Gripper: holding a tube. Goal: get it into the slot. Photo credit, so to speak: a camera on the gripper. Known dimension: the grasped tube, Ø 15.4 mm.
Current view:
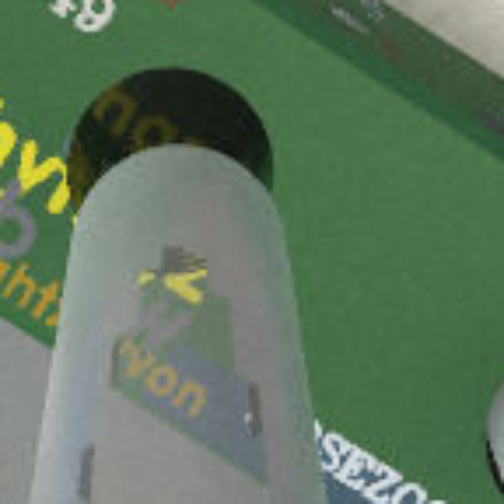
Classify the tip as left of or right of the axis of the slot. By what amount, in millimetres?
right, 0.7 mm

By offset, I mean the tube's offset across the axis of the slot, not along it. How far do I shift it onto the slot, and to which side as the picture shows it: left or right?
0.7 mm to the left

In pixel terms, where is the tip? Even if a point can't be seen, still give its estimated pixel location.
(178, 249)

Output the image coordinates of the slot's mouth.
(170, 171)

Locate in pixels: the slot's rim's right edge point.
(274, 171)

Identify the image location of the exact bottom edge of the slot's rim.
(170, 275)

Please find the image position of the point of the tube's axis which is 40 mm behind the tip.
(178, 432)

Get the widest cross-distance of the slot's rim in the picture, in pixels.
208 px

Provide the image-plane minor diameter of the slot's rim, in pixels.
206 px

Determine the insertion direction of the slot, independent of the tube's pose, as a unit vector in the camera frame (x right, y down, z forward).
[0.00, 0.00, 1.00]

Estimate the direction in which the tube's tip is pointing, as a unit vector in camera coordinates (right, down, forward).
[0.00, 0.00, 1.00]

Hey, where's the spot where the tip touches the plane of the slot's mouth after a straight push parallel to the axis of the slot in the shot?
(178, 171)

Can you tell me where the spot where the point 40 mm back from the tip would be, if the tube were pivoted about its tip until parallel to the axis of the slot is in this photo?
(177, 433)

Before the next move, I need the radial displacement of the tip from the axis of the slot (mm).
0.7 mm
